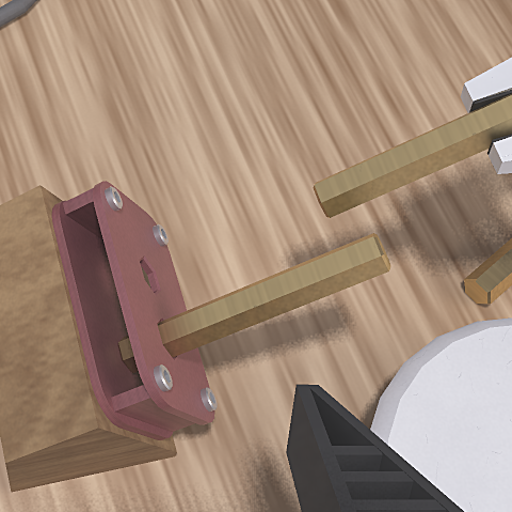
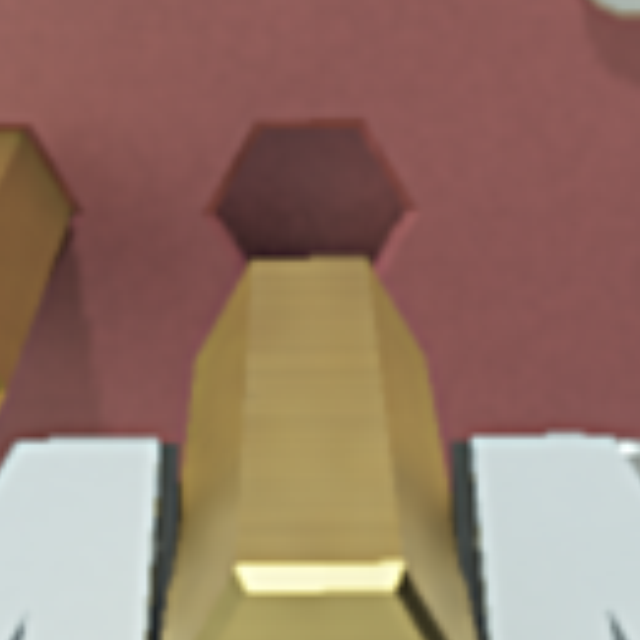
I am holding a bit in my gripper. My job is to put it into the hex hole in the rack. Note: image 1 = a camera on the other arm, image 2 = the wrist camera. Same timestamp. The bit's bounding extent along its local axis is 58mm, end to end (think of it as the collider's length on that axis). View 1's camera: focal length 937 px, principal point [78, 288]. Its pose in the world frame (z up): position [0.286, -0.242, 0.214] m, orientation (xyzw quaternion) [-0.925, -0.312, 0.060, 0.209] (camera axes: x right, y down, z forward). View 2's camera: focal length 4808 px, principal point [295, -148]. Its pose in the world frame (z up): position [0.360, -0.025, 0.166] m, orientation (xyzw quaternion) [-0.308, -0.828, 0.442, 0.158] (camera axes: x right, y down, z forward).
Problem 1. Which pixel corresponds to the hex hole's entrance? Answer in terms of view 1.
[150, 275]
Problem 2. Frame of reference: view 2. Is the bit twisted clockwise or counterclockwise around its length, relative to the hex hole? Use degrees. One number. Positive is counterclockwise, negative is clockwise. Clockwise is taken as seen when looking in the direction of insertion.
0.0
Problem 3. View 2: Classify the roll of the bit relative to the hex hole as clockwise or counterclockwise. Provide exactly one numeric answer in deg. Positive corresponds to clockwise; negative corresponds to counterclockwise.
0.0
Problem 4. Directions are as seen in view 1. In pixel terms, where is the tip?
[320, 201]
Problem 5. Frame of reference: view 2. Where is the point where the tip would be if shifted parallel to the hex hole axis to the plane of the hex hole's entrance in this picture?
[309, 213]
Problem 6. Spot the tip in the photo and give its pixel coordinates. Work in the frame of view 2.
[310, 356]
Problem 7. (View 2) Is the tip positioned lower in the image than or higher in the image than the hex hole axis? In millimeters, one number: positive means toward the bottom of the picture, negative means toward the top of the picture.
0.0
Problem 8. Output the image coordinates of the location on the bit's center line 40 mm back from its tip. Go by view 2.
[316, 570]
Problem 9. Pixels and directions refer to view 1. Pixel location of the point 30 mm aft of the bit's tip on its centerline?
[465, 136]
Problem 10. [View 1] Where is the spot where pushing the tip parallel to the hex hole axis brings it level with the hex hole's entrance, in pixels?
[150, 275]
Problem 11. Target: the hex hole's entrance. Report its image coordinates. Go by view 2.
[310, 213]
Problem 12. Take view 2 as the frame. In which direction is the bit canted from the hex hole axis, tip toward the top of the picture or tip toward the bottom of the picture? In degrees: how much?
down, 0.4°
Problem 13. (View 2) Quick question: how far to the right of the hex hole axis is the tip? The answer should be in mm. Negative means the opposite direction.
0.0
